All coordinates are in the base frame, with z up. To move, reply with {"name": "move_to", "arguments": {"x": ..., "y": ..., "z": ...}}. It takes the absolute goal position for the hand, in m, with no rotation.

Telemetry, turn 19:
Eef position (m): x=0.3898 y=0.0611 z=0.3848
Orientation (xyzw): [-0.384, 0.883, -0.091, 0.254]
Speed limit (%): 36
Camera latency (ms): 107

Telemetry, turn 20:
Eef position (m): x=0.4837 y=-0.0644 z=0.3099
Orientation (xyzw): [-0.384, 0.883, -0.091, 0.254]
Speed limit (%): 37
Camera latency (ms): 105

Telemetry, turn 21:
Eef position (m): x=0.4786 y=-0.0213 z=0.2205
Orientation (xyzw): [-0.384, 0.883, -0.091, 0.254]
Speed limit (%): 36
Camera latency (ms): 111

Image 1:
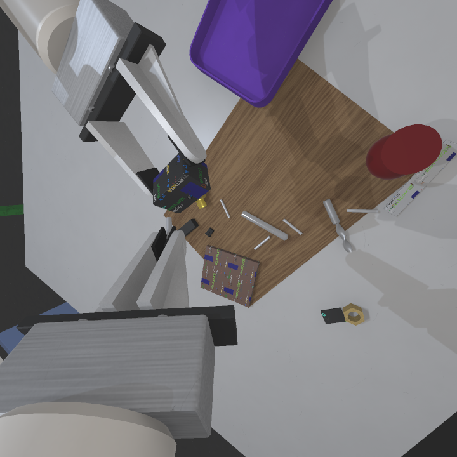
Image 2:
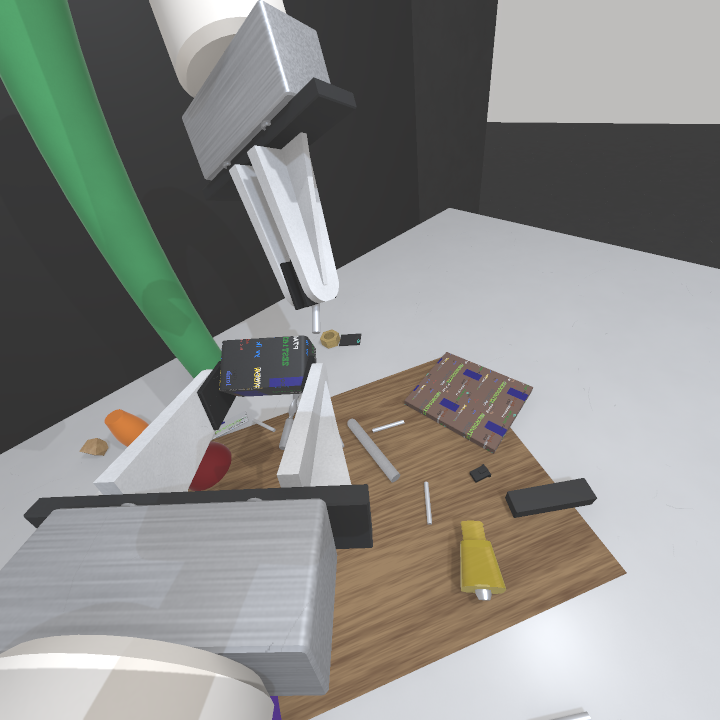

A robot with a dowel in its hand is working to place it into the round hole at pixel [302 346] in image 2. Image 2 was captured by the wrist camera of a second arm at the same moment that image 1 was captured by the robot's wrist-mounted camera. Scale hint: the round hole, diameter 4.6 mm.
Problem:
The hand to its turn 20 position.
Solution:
{"name": "move_to", "arguments": {"x": 0.4837, "y": -0.0644, "z": 0.3099}}
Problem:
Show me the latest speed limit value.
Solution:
36%
